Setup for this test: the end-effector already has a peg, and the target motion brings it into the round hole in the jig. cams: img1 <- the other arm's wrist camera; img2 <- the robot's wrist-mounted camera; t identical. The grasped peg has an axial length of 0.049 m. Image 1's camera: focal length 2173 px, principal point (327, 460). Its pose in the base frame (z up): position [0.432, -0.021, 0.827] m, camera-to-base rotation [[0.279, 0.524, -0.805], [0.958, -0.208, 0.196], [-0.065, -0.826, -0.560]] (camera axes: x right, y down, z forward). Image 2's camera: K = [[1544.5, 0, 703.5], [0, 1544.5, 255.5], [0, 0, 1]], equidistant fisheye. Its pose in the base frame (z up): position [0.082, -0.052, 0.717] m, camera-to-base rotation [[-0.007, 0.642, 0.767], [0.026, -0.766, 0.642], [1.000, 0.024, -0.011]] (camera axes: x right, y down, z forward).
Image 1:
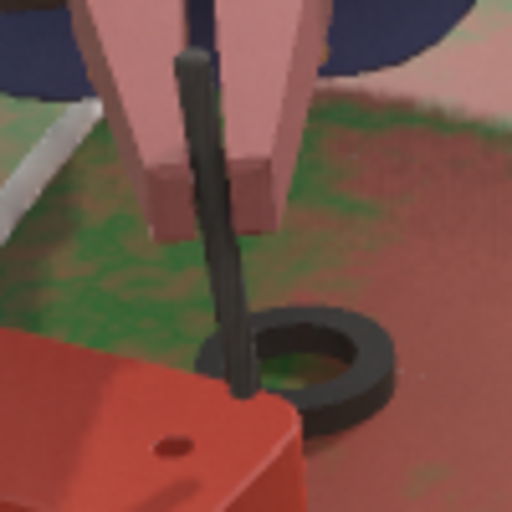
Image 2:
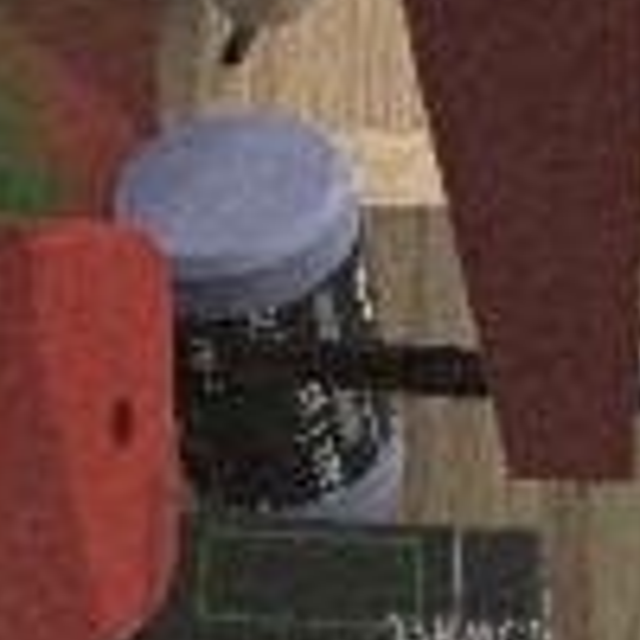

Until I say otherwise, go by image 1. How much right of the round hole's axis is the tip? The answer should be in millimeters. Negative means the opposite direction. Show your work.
Tip at (245, 394), round hole at (173, 446)
Gap along the axis ≈ 7.5 mm
Pushed straight in, it lands at (250, 441)
Its miss has a component of 77.1 px right
Scale that way ≈ 7.42 px/mm
Offset = 77.1 / 7.42 = 10.4 mm
Answer: 10.4
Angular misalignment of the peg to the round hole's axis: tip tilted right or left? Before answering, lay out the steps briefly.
Tip at (245, 394)
30 mm back along its center line: (212, 193)
If it were straight, that would be at (225, 192)
The difference has a component of 12.2 px left
At about 7.99 px/mm, that's 12.2 / 7.99 = 1.5 mm
Its tail end leans asin(1.5 / 30) = 3° that way, so its tip points right
Answer: Right
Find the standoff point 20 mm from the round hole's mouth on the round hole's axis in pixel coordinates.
(157, 318)
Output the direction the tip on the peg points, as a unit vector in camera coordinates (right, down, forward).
[0.11, 0.82, 0.56]
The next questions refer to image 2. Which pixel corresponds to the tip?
(235, 356)
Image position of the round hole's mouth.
(124, 427)
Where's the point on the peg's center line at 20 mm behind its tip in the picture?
(448, 372)
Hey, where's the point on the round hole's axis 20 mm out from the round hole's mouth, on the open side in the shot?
(343, 438)
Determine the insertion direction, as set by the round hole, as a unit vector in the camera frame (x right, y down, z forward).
[-1.00, -0.02, 0.01]
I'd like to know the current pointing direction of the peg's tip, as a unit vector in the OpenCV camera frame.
[-1.00, -0.06, 0.05]
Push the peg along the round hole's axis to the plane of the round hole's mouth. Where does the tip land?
(158, 353)
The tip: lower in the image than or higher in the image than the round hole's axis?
Higher
